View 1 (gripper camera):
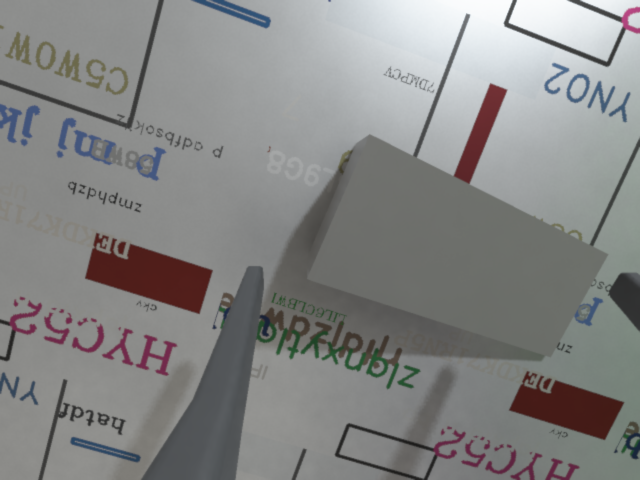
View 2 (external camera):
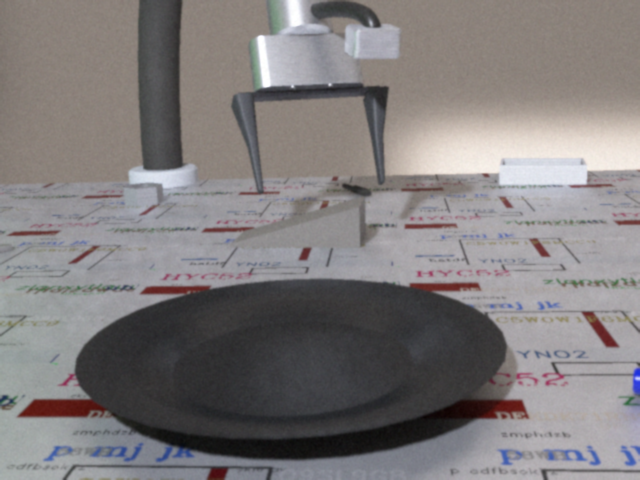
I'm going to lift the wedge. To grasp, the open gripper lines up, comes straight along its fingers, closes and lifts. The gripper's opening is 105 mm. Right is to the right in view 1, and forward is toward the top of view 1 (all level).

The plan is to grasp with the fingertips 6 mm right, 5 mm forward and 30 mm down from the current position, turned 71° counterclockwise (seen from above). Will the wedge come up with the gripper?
Yes
